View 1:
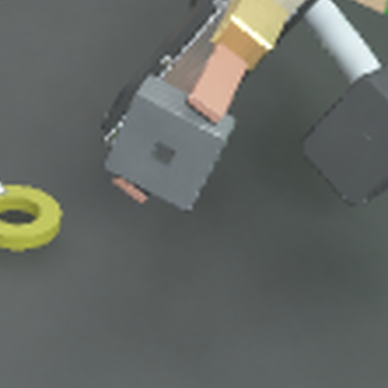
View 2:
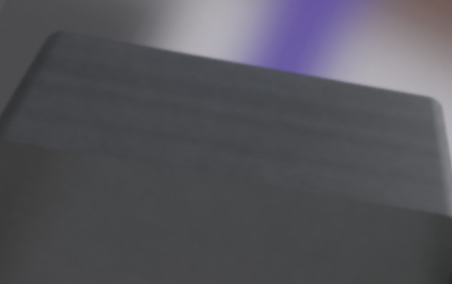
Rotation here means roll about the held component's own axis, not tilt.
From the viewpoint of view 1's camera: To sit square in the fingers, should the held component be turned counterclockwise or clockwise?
Clockwise

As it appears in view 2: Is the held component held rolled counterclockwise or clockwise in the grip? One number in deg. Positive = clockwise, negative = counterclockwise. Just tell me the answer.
14

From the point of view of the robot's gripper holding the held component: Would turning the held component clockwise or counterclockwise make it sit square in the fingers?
Counterclockwise
